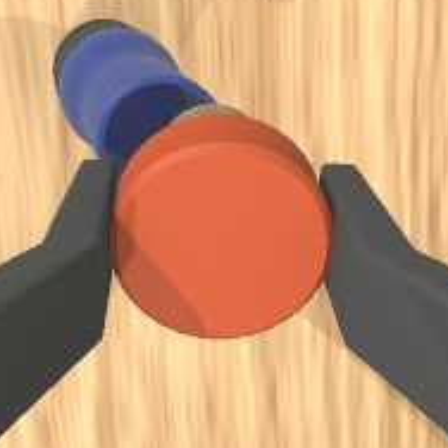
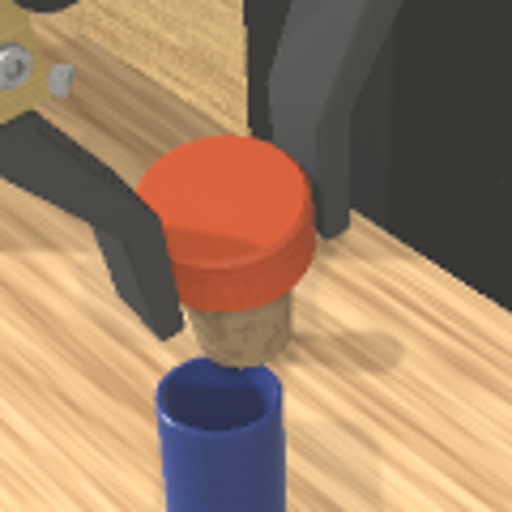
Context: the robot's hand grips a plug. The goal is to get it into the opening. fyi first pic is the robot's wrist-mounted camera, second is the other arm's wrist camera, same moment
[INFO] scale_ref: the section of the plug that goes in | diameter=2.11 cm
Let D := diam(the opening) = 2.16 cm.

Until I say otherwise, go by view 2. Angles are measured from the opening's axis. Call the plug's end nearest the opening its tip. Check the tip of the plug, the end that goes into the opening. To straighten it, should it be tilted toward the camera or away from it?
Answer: Toward the camera
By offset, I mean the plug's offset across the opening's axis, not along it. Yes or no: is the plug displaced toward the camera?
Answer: No
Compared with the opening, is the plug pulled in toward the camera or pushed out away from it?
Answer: Pushed out
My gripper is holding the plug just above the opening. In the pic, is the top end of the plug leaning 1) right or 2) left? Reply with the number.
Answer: 2
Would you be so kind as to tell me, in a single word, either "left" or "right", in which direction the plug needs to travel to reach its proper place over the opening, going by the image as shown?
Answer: left
